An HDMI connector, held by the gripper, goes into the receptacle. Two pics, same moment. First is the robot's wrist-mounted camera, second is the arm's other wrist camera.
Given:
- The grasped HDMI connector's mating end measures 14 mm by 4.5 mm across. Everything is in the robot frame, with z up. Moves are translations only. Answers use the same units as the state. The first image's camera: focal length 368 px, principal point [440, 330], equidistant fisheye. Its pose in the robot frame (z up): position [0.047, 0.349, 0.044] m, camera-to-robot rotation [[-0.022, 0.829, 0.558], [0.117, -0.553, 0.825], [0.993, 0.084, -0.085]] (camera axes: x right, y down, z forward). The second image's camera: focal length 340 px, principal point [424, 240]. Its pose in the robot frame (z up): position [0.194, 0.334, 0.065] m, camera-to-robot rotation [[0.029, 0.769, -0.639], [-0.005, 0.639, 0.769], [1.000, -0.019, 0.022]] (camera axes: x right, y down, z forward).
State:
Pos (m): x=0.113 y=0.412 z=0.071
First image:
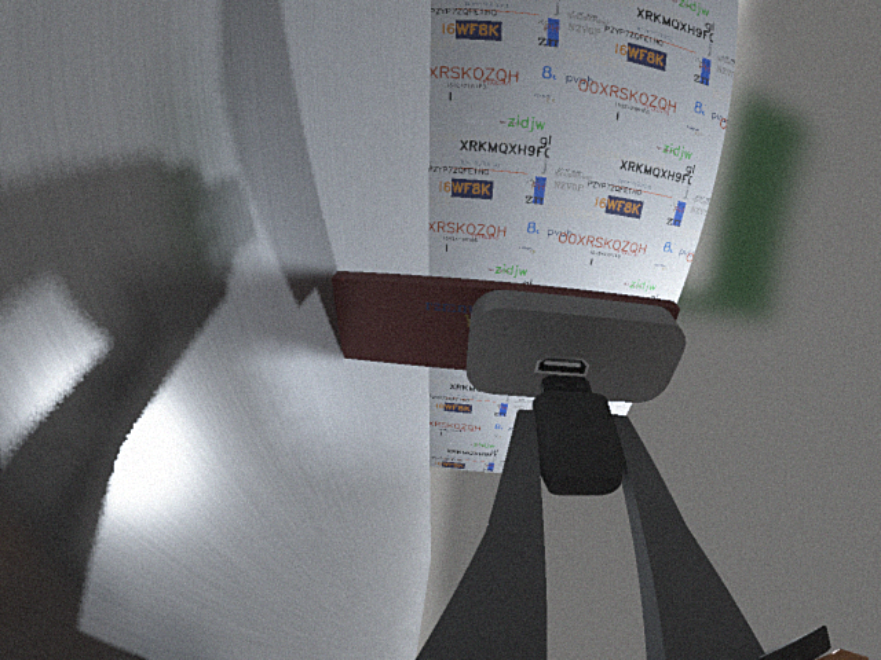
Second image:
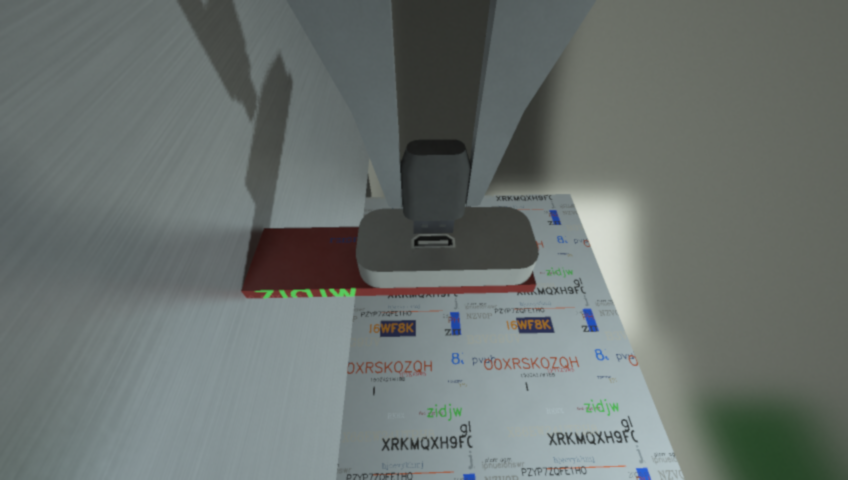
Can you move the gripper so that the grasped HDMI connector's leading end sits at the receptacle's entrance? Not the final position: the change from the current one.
x=0.000 y=0.007 z=0.000

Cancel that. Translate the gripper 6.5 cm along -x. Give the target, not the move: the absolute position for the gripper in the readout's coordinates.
x=0.048 y=0.412 z=0.071
